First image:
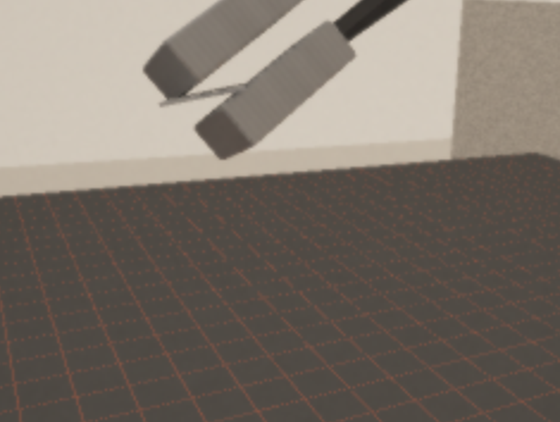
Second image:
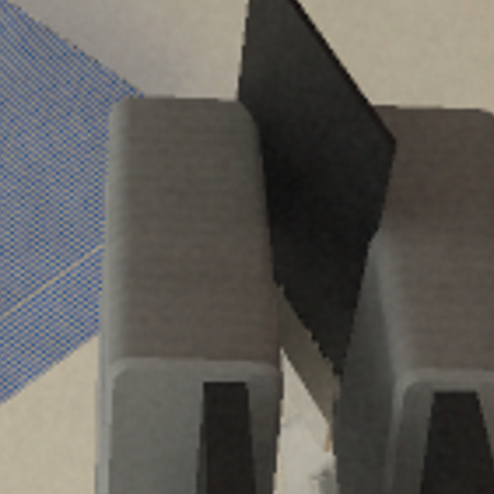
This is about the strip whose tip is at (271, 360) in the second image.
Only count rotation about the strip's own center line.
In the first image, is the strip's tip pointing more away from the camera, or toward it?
Toward
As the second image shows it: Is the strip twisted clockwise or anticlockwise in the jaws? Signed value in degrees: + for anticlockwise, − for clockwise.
27
